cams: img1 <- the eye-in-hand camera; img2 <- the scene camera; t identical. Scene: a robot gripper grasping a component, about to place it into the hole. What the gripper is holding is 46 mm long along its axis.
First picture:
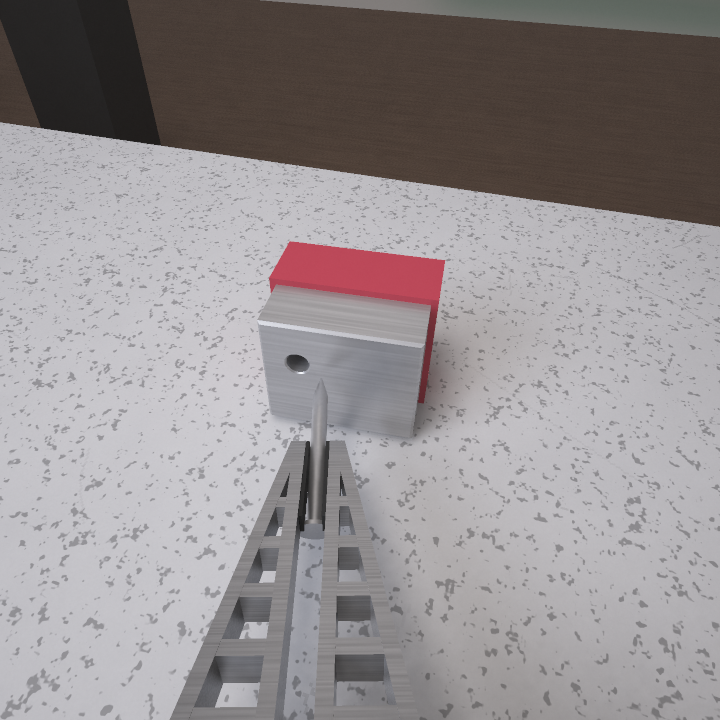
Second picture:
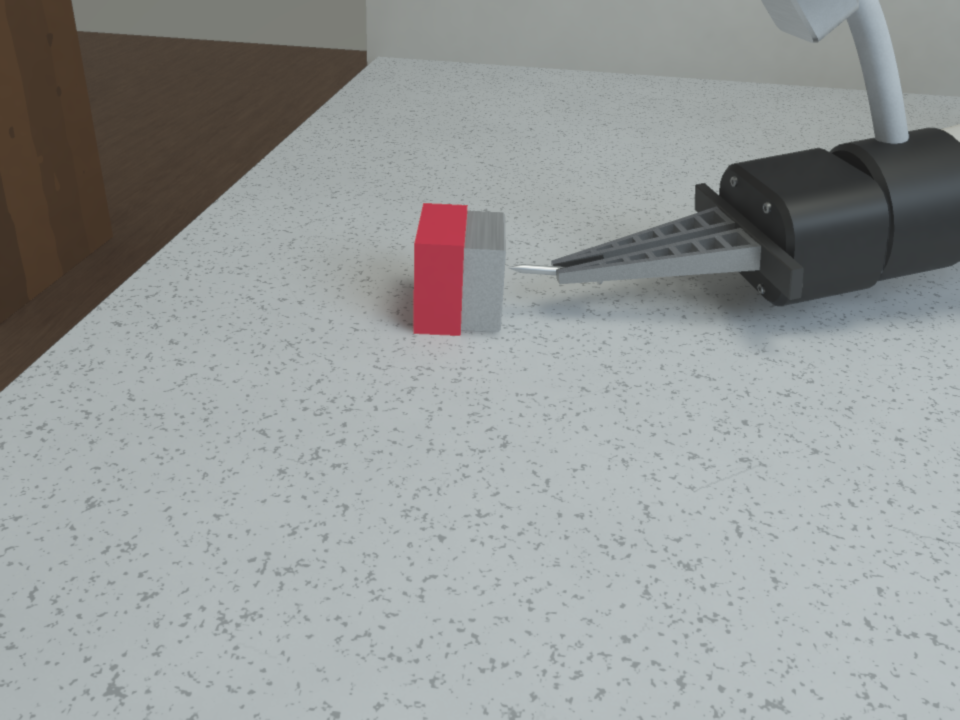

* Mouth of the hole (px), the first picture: (297, 364)
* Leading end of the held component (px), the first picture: (321, 378)
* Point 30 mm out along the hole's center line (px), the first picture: (264, 444)
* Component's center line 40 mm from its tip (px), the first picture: (315, 508)
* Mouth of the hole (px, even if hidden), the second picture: (504, 270)
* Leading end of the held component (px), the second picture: (508, 267)
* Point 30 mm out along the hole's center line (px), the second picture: (570, 273)
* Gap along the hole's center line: 2 mm
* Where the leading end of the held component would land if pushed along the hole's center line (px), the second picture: (503, 267)
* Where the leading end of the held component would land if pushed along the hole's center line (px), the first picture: (323, 373)
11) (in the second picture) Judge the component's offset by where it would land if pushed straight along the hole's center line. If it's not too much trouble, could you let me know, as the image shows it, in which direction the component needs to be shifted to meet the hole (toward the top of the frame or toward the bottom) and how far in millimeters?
Toward the bottom of the frame, 1 mm
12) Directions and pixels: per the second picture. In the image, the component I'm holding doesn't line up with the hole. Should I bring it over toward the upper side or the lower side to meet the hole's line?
lower
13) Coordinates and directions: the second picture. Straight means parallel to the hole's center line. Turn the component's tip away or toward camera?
away
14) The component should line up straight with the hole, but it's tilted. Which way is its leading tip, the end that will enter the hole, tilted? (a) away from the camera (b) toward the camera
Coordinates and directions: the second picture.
b
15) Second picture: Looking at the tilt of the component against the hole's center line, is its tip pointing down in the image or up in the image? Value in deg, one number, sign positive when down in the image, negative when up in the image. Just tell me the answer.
-1
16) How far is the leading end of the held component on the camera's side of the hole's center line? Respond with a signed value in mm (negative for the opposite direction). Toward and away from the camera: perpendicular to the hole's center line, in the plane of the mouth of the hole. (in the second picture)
-8
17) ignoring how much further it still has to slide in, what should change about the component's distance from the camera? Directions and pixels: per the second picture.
make it closer
